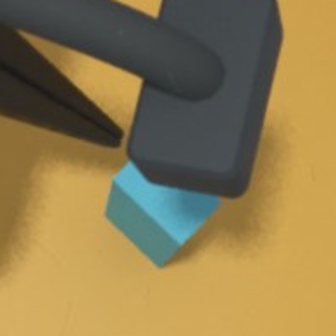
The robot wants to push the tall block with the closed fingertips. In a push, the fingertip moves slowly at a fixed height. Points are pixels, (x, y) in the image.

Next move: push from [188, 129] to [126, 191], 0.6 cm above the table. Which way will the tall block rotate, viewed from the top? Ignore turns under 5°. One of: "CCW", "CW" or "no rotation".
CCW
